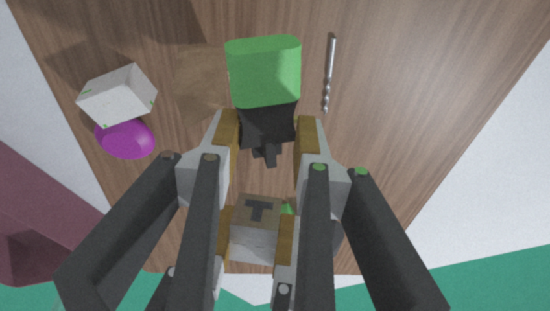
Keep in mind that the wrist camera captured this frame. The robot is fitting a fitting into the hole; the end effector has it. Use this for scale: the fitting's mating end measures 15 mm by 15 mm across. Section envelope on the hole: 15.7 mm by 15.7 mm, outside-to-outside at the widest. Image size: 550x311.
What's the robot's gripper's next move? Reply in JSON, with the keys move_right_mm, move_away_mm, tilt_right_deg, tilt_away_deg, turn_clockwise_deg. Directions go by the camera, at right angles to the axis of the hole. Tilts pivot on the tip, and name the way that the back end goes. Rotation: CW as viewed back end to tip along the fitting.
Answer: {"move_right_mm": -3.4, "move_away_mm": -6.7, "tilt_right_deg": 7, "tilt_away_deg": 3, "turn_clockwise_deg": 19}
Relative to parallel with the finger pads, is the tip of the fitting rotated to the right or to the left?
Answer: Right
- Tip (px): (268, 159)
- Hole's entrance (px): (257, 210)
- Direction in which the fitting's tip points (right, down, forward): [0.04, 0.79, 0.62]
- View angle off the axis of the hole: 45°
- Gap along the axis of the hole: 29.5 mm
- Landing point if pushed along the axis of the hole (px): (264, 202)
